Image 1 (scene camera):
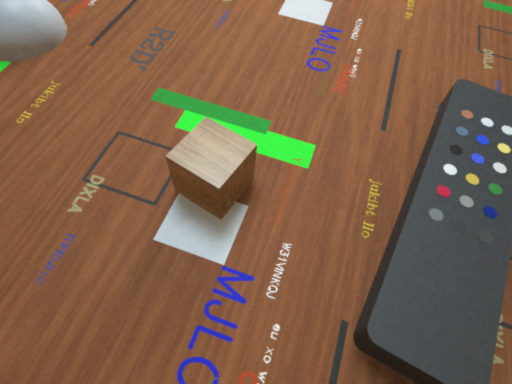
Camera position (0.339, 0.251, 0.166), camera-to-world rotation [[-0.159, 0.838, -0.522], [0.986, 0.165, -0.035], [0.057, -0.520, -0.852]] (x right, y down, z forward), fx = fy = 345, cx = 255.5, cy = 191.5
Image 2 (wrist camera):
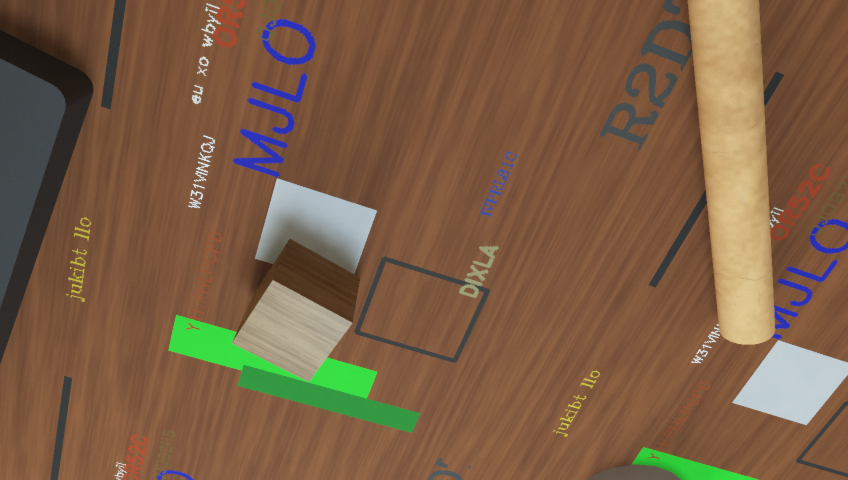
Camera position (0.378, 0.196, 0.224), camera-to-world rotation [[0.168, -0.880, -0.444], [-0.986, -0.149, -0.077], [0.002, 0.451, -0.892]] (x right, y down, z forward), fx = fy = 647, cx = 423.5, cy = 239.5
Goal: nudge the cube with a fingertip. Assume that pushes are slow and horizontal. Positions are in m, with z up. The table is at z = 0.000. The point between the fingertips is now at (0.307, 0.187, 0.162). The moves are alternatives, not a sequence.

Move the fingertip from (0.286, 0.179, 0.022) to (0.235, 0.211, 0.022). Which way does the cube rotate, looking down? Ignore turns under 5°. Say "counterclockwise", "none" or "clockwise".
clockwise

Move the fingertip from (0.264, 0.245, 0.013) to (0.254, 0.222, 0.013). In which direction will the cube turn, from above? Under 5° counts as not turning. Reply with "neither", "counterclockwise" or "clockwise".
clockwise

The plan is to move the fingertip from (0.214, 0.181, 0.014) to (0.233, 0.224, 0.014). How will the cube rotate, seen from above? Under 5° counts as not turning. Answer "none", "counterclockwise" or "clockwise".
clockwise

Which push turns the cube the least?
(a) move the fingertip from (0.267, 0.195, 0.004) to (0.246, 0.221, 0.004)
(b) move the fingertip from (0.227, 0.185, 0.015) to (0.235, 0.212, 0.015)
(b)

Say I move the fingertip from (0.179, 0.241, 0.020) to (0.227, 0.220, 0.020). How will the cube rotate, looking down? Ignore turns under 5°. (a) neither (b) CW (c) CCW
c

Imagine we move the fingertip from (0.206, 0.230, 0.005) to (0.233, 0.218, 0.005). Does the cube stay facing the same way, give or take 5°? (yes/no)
no

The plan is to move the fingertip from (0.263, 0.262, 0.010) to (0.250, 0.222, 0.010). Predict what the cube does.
It slides, and turns clockwise by about 35° (seen from above).

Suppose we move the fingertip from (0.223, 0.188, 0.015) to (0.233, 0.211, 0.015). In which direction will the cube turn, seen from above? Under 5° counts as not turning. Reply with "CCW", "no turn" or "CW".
no turn

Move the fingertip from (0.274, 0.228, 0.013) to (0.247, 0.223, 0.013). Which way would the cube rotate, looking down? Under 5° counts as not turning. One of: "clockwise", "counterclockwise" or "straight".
counterclockwise

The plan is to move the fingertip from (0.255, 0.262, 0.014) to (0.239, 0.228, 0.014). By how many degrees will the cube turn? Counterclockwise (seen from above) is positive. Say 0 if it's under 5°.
0
